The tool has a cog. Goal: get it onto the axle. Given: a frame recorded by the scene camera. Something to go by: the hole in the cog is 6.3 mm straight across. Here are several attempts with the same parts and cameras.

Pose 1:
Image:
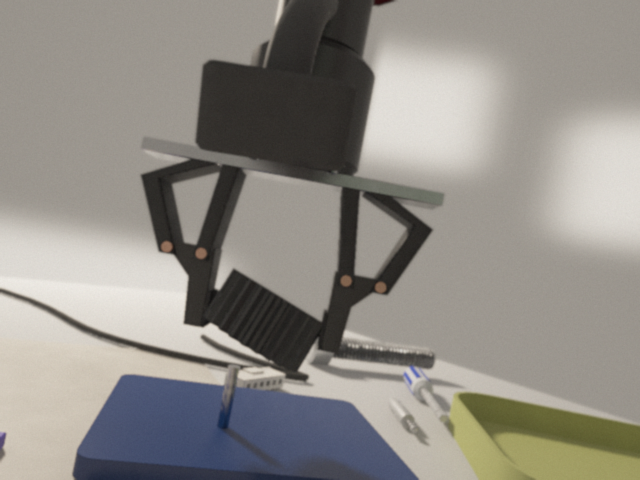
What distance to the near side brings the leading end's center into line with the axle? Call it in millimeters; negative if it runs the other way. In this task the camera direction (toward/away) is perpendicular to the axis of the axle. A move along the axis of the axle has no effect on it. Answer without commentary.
-0.8
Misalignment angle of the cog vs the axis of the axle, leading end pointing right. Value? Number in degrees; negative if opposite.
-21
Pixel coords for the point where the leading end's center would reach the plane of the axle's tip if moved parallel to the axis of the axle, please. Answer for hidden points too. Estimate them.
[245, 368]
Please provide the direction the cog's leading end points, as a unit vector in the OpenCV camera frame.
[-0.52, 0.85, -0.13]

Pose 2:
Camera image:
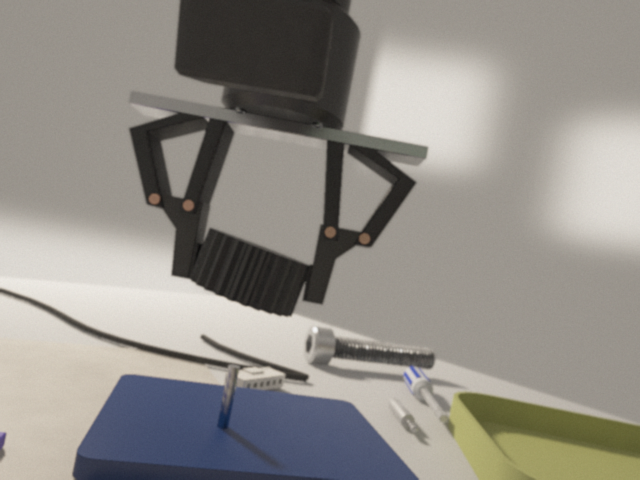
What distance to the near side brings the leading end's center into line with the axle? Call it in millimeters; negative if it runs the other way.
2.4
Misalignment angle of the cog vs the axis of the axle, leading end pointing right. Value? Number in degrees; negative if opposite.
-10
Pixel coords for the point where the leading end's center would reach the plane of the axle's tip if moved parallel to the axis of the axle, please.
[228, 363]
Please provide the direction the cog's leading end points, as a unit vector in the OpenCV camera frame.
[-0.36, 0.93, -0.03]

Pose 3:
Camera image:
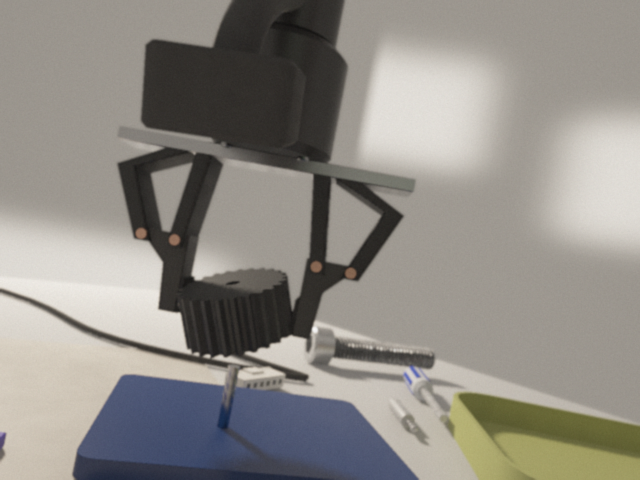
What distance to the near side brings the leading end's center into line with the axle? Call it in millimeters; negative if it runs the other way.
3.2
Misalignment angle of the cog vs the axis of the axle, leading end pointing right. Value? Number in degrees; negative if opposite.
19
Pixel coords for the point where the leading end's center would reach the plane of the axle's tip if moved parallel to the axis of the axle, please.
[235, 364]
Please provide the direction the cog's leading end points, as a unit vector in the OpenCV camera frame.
[0.12, 0.97, 0.20]

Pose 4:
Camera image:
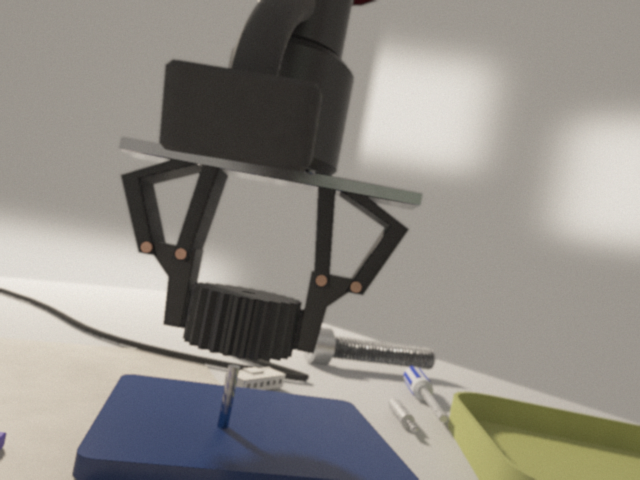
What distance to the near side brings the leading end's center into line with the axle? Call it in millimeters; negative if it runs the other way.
0.0
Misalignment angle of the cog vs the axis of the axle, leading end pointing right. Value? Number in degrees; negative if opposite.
0
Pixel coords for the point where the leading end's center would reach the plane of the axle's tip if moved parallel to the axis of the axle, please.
[234, 366]
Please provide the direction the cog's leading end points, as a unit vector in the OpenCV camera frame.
[-0.19, 0.98, -0.03]

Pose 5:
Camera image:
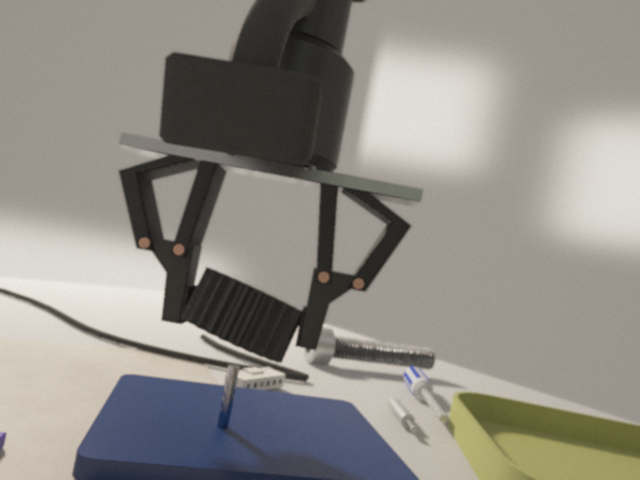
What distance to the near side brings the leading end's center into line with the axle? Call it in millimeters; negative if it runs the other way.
-0.5
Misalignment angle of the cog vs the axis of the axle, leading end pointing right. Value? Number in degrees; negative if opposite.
-15
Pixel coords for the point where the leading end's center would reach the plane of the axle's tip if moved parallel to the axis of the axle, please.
[227, 365]
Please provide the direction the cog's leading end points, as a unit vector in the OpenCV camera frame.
[-0.42, 0.89, -0.18]
